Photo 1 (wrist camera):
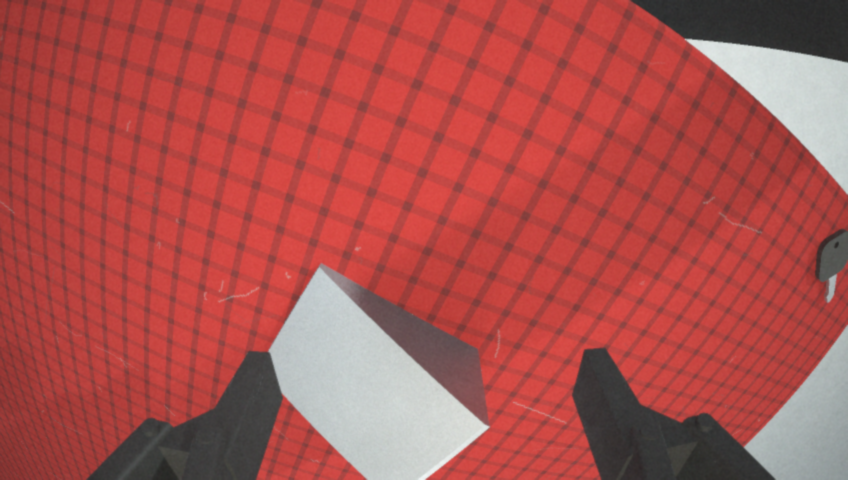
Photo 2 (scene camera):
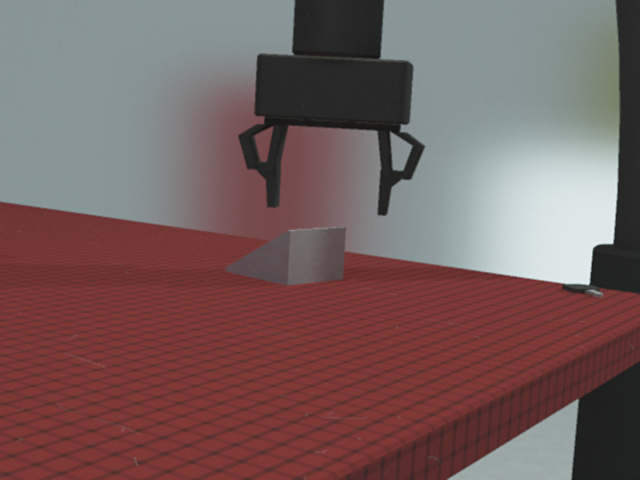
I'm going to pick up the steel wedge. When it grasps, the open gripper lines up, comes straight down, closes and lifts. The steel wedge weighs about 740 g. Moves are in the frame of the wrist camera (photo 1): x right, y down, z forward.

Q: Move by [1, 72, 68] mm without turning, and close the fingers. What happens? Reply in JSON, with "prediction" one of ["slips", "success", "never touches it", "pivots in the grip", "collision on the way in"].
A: {"prediction": "never touches it"}

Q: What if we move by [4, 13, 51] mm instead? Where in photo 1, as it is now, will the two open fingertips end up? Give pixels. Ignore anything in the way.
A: [330, 369] and [542, 366]

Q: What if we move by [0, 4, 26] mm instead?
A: [302, 364] and [551, 362]
